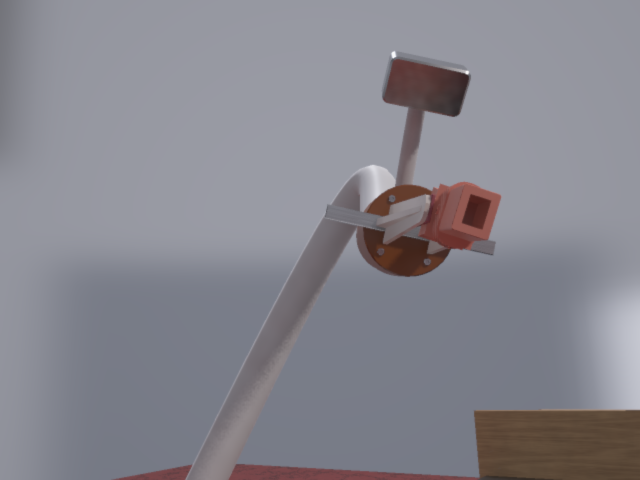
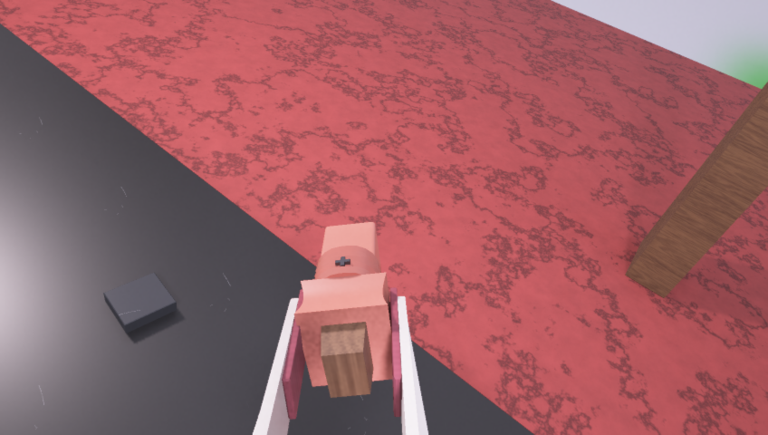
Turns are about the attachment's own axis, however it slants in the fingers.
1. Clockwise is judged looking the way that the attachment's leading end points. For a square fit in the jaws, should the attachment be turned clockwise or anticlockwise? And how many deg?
5.5° clockwise
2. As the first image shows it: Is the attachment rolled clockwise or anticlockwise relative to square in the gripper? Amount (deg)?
5.5° clockwise
